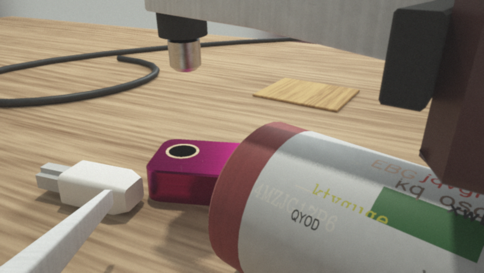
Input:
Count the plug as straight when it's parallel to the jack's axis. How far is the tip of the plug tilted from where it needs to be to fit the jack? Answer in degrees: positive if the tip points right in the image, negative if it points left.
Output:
+3°

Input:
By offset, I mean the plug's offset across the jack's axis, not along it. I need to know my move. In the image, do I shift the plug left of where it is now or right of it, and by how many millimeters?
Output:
Left of it, 3.1 mm

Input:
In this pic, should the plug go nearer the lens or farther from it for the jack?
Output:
Farther
